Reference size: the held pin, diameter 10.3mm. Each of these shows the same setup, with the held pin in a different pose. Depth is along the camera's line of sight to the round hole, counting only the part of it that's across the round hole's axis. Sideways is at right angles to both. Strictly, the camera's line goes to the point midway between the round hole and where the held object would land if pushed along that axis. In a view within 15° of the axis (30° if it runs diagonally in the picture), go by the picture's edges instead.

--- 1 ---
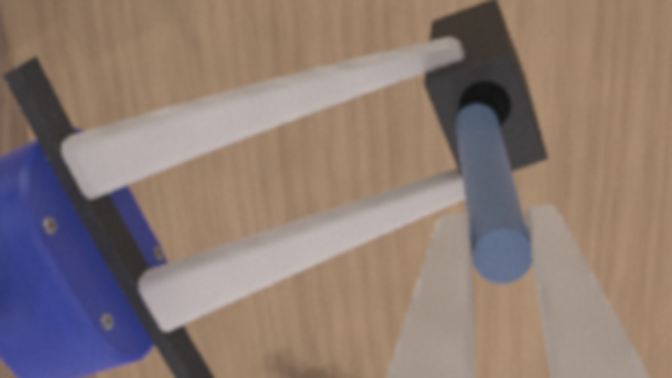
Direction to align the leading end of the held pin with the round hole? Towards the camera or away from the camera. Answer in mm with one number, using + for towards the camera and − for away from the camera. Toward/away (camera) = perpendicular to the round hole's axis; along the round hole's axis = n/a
3.7

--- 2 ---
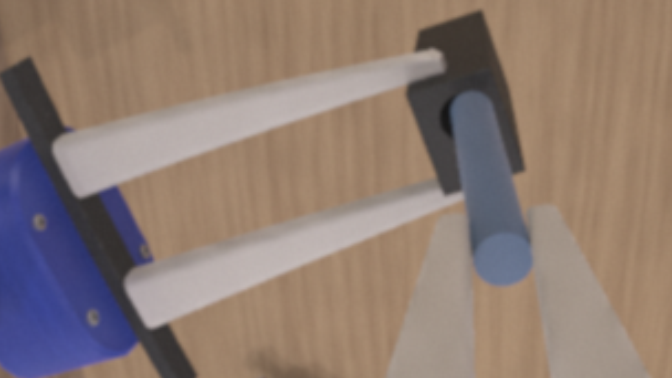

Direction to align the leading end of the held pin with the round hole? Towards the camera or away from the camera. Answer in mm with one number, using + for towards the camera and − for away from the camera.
-4.1

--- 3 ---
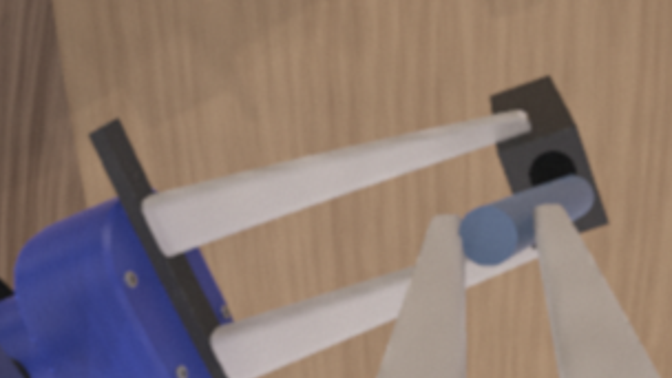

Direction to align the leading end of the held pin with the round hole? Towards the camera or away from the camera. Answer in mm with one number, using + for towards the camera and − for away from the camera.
1.4

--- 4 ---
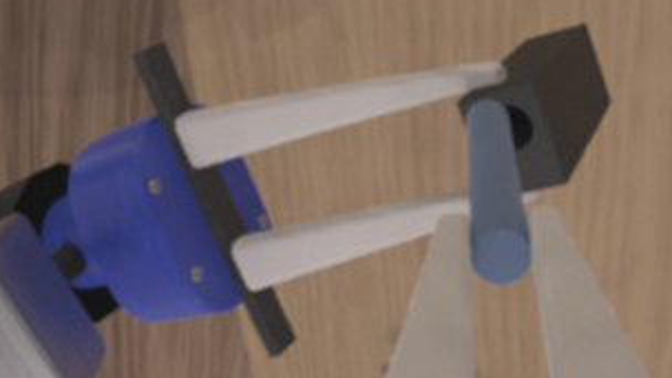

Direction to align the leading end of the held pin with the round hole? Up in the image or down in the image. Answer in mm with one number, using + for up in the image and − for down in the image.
-8.1

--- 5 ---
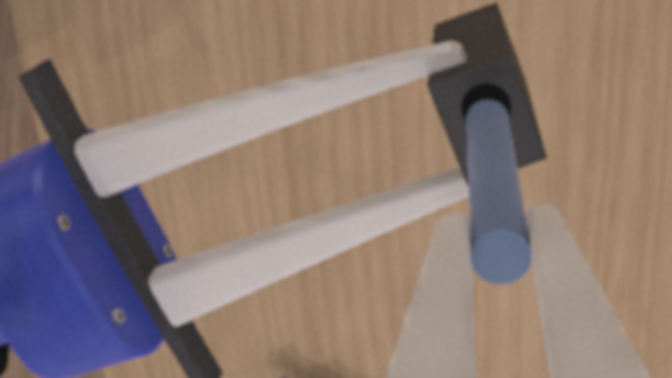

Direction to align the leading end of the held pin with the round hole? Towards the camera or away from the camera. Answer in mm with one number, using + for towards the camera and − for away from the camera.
0.0

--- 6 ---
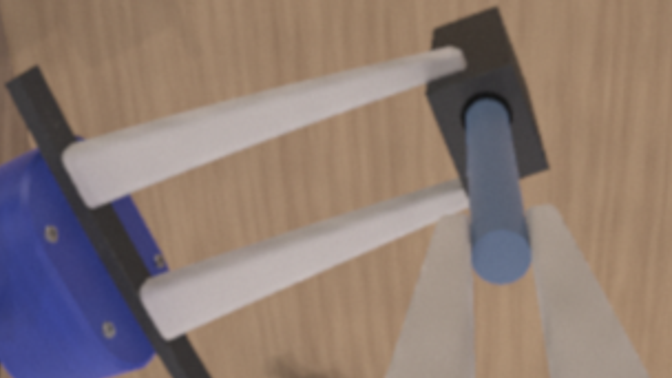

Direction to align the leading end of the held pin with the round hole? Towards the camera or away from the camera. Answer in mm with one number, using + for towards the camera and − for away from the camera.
0.3

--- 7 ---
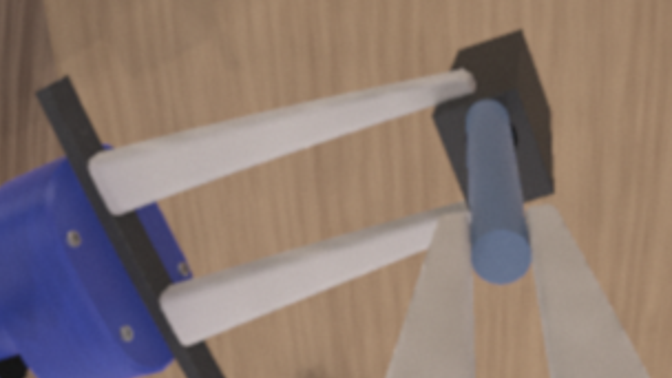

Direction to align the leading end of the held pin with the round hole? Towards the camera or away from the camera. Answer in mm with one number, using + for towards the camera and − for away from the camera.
-5.4
